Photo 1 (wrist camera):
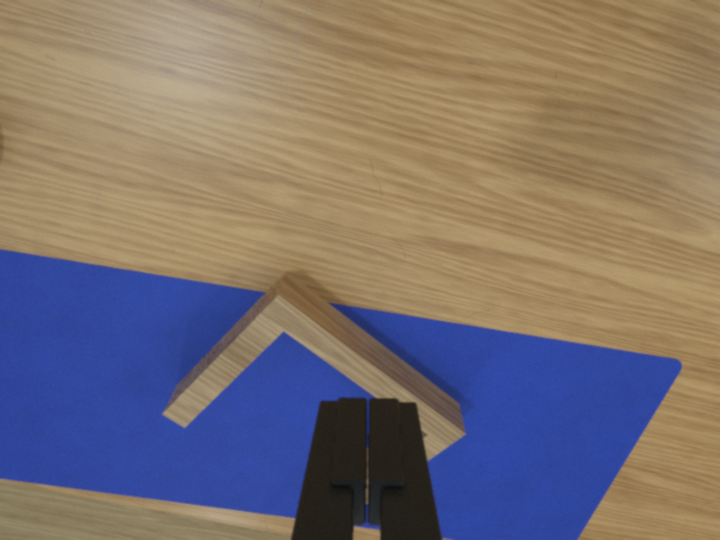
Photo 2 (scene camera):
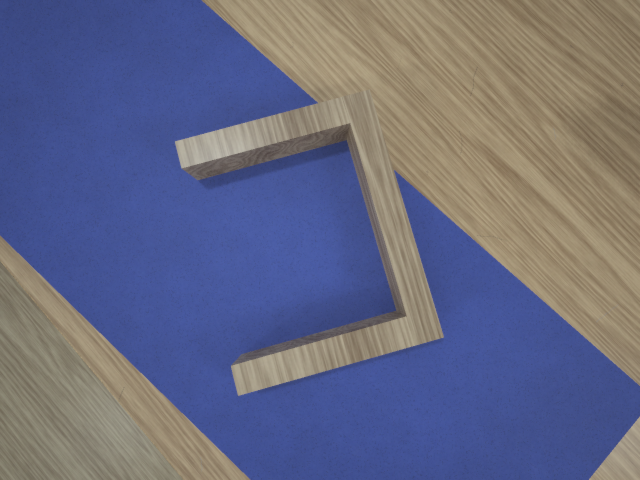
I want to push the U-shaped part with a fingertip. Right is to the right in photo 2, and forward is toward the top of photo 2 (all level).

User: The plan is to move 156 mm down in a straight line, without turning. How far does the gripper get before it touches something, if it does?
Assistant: All the way
